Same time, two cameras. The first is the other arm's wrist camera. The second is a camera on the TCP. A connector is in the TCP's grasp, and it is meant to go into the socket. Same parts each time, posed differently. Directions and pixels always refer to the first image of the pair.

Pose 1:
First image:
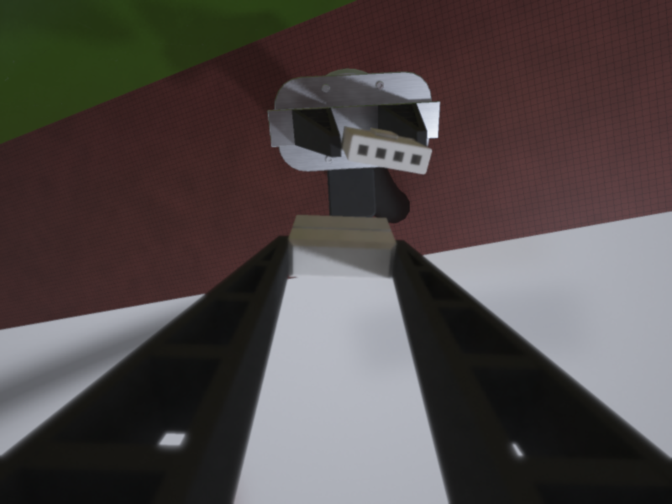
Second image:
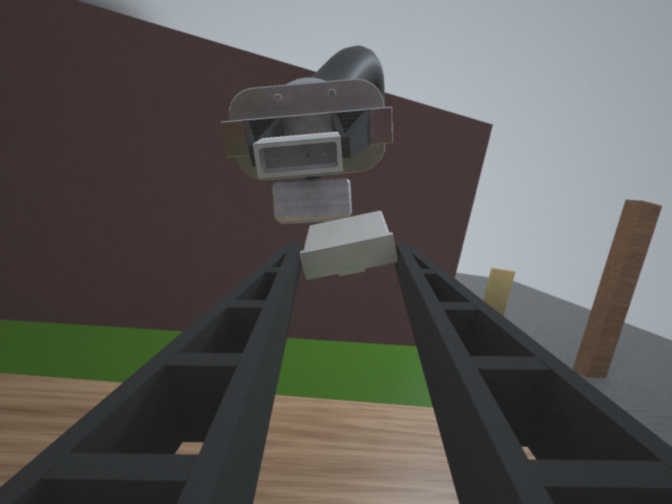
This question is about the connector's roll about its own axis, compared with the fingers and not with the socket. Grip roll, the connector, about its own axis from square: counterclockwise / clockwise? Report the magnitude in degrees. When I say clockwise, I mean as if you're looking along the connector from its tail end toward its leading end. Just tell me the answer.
13° counterclockwise
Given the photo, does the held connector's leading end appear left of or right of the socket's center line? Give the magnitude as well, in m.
0.0225 m right
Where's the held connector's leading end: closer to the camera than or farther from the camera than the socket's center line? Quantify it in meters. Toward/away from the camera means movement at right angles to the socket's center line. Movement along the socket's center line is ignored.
0.0203 m closer
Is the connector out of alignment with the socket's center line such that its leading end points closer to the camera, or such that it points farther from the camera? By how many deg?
1° farther
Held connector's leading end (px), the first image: (389, 155)
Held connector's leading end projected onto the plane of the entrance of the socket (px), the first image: (391, 157)
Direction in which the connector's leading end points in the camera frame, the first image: [0.05, 0.40, -0.92]

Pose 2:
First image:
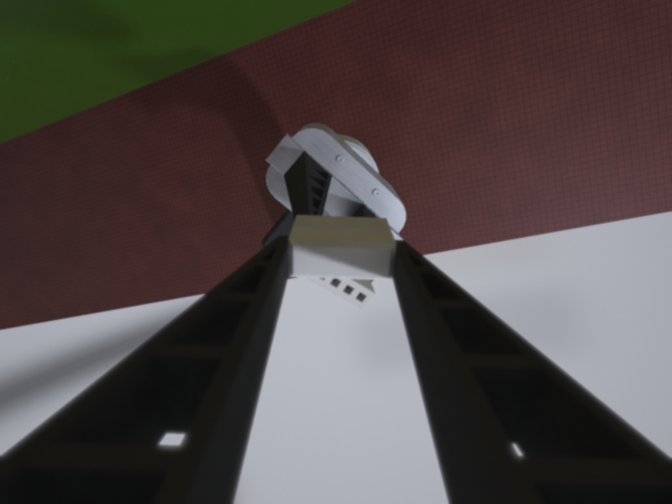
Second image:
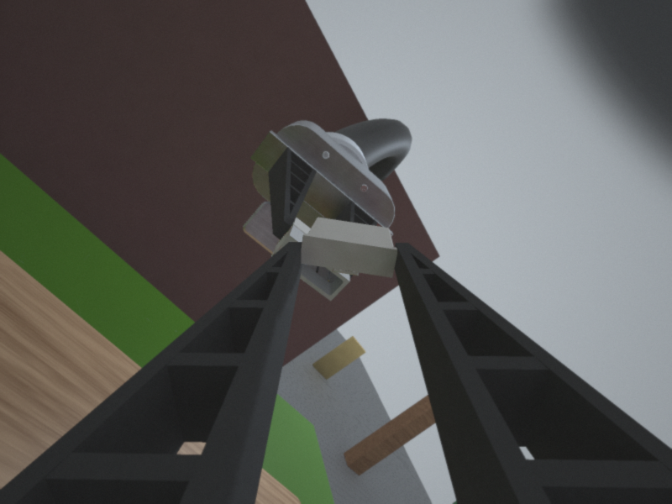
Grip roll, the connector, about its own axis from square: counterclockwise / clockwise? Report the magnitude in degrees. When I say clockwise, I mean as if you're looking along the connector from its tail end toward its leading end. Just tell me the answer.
8° clockwise
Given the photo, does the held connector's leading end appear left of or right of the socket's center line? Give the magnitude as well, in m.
0.0001 m right
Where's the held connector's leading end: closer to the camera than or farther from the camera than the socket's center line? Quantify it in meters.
0.0227 m farther
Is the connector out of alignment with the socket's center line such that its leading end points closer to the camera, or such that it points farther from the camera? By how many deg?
1° closer
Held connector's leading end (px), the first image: (342, 286)
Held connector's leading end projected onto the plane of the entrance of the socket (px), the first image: (342, 290)
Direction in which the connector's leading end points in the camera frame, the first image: [0.10, 0.38, -0.92]

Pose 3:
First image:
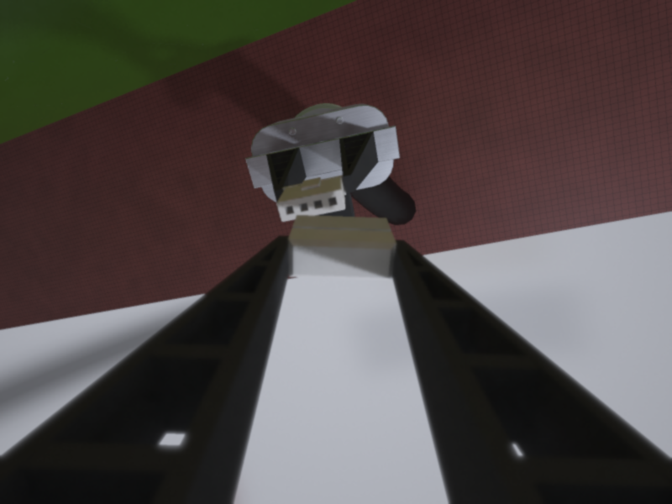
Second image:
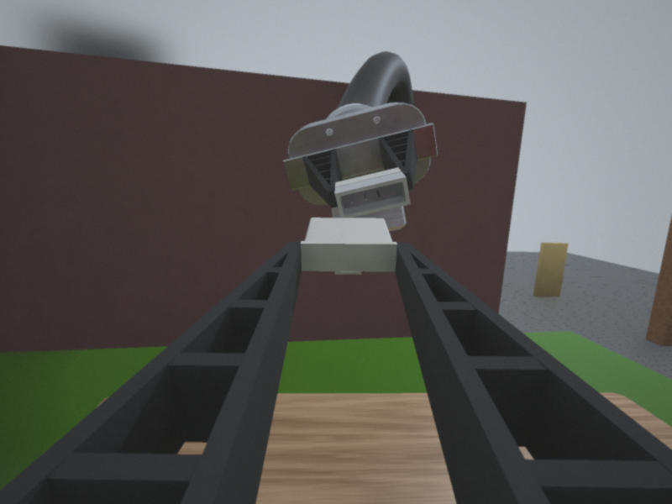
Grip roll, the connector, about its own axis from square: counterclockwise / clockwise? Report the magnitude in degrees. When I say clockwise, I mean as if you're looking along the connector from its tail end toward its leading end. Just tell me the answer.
0°
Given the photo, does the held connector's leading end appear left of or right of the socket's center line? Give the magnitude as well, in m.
0.0122 m left
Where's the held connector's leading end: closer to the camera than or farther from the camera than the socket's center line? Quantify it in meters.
0.0011 m closer
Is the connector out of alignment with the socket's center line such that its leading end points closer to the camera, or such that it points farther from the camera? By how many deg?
0°
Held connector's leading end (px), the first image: (310, 205)
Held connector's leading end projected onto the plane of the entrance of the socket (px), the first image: (306, 226)
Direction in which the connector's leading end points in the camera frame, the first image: [-0.01, 0.39, -0.92]

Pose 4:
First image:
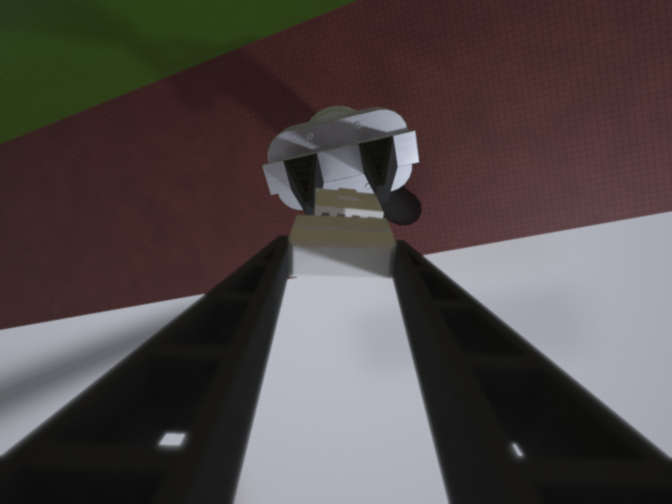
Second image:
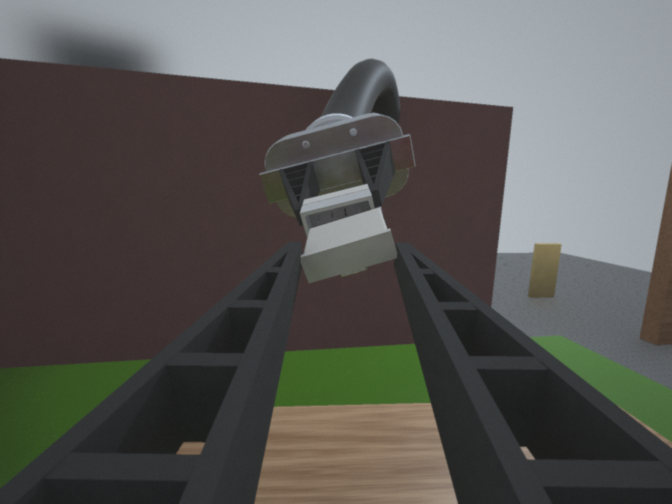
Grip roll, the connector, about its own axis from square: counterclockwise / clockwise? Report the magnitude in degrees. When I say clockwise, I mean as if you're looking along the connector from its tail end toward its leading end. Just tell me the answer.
18° counterclockwise
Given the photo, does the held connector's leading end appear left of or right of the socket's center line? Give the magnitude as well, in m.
0.0030 m right
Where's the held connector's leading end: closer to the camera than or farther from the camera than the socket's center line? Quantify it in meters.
0.0010 m farther
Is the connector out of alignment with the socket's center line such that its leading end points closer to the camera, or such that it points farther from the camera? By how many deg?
0°
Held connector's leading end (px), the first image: (348, 218)
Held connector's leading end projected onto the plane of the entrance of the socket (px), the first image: (349, 235)
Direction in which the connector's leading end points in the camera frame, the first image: [0.01, 0.40, -0.92]

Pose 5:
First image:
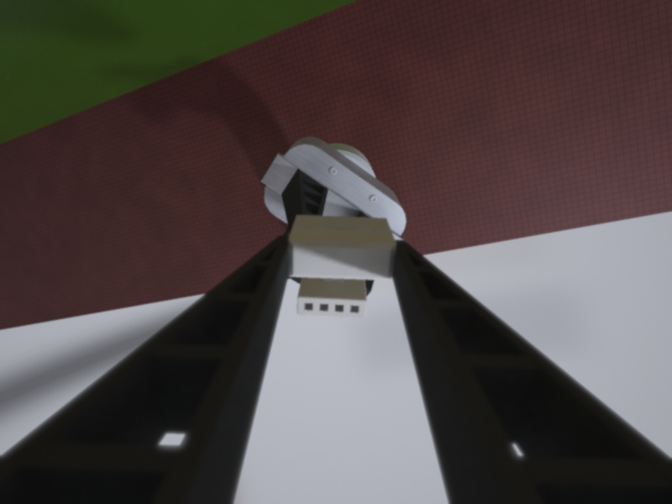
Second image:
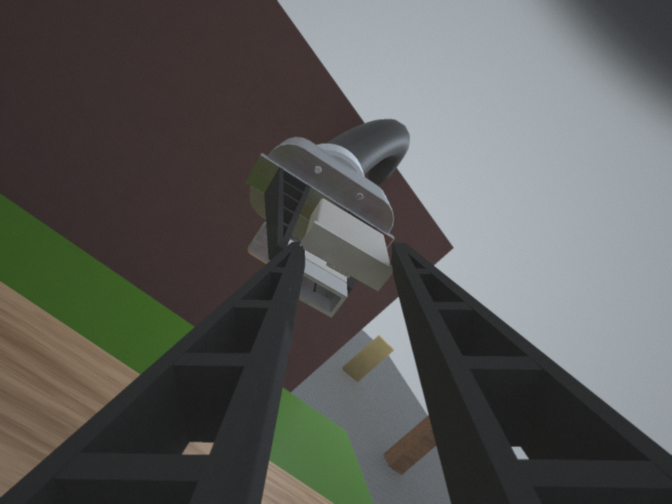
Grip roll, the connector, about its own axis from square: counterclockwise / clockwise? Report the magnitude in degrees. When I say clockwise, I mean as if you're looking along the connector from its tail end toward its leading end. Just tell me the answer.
32° clockwise
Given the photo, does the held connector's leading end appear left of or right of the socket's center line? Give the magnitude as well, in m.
0.0030 m left
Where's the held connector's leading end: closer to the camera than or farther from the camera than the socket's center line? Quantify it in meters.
0.0324 m farther
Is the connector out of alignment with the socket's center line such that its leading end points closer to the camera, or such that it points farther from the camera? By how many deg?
3° farther
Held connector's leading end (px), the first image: (331, 307)
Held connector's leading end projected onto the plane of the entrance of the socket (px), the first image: (331, 312)
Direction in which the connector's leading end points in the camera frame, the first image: [-0.02, 0.44, -0.90]

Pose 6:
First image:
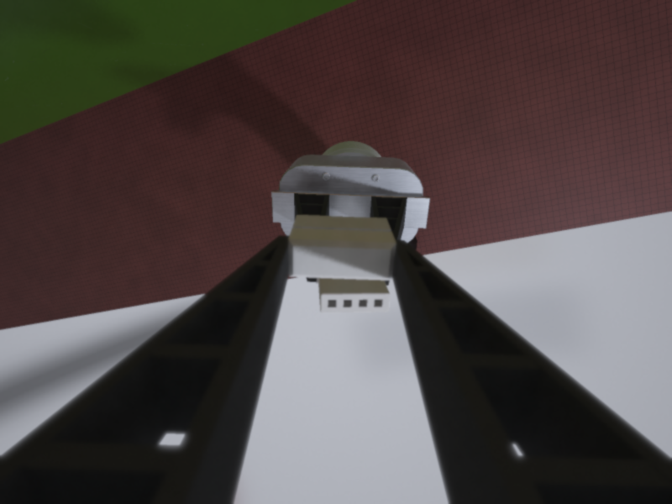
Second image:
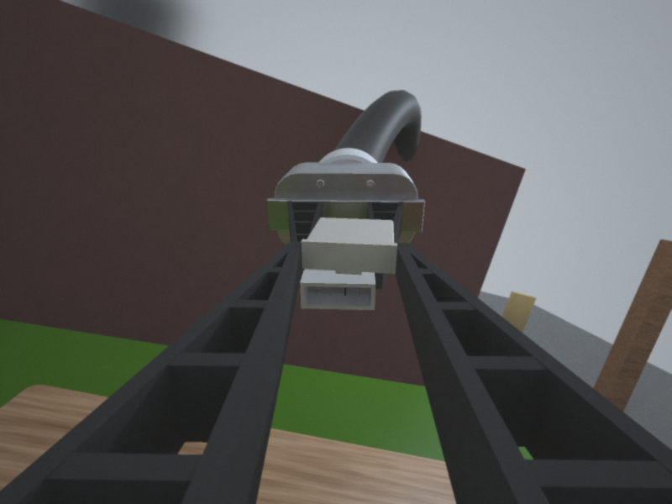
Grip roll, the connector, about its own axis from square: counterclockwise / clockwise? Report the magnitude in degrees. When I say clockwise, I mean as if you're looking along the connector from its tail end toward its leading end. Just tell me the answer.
0°
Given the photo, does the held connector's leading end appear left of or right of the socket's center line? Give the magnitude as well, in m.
0.0038 m right
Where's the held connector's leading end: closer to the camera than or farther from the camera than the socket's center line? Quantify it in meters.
0.0304 m farther
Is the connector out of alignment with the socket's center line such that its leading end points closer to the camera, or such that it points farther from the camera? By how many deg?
0°
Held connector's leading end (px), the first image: (355, 303)
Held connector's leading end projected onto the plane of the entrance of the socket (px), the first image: (355, 307)
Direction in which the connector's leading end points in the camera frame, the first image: [0.08, 0.39, -0.92]
